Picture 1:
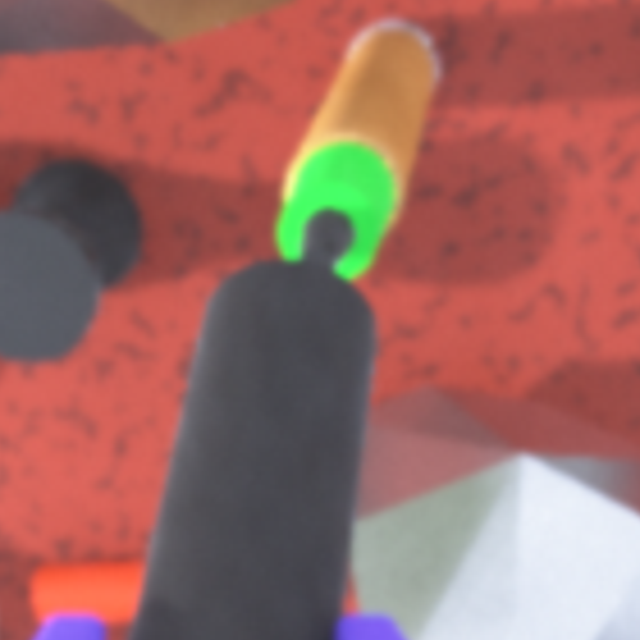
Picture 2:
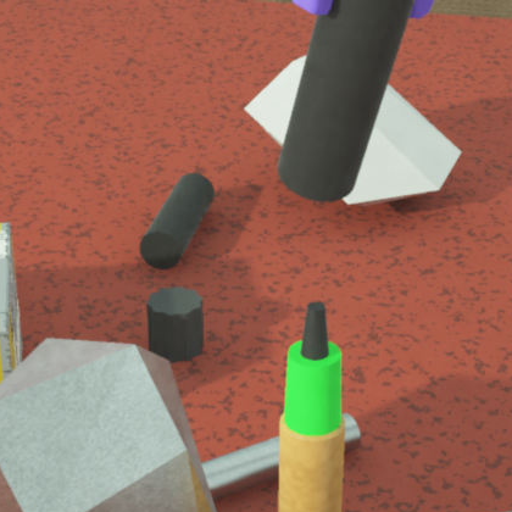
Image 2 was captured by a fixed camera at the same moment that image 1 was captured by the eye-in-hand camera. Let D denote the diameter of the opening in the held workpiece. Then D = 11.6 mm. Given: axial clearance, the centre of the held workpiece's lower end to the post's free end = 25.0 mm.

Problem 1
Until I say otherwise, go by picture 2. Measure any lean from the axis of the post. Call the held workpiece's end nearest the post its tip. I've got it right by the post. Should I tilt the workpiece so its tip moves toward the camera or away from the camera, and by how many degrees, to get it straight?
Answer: Tip toward the camera, 16°
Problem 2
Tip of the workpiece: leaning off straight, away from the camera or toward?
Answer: Away
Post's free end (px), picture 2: [316, 306]
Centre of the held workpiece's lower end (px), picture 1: [290, 329]
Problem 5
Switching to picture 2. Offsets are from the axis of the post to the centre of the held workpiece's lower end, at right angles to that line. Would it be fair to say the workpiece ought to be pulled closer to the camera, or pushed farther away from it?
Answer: pulled
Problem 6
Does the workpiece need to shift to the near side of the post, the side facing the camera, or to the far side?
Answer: near
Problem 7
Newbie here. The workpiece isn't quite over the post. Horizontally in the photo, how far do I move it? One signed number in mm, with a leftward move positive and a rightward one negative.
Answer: -1 mm
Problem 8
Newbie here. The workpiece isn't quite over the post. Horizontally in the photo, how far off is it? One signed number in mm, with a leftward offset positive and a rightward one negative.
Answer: +1 mm
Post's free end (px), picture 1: [316, 264]
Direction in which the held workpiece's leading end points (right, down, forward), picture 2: [-0.22, 0.65, 0.73]
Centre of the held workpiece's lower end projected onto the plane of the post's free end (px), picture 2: [312, 299]
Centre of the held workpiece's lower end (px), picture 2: [316, 175]
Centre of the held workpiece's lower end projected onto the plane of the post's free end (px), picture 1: [325, 239]
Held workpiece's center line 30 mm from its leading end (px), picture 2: [356, 36]
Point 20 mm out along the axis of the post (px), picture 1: [289, 335]
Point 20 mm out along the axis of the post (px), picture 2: [319, 207]
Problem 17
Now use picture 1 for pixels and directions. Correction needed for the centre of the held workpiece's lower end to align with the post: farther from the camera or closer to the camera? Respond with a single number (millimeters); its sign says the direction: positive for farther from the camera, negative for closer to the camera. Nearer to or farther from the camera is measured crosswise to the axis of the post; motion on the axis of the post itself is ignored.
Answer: 2
